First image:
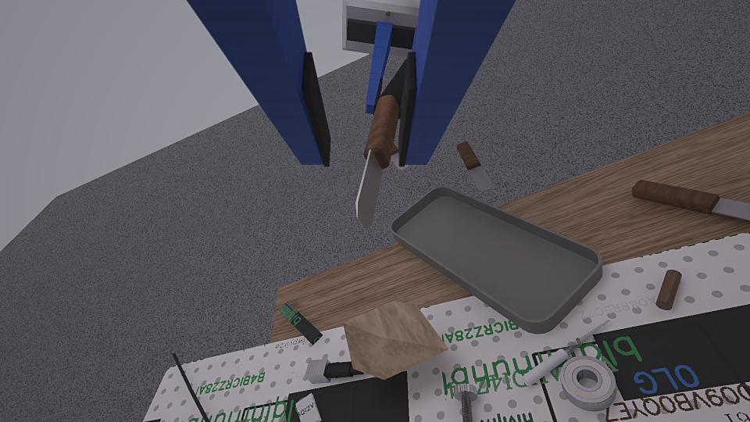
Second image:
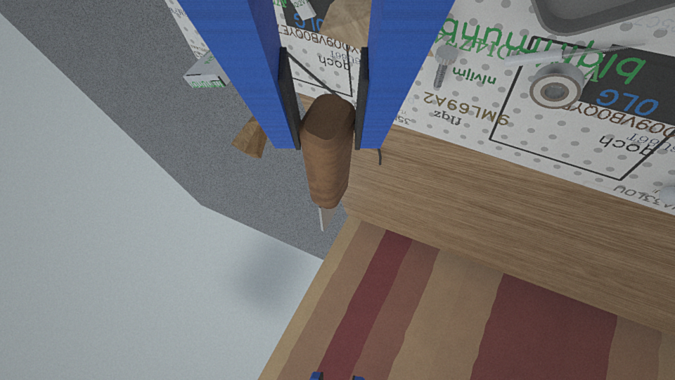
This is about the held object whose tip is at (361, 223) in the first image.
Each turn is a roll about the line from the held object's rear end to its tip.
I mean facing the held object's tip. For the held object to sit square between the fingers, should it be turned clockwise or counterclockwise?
clockwise

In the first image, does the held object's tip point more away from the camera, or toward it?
toward

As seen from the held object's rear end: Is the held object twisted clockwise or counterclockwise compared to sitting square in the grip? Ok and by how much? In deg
28.0° clockwise

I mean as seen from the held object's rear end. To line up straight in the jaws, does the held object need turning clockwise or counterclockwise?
counterclockwise
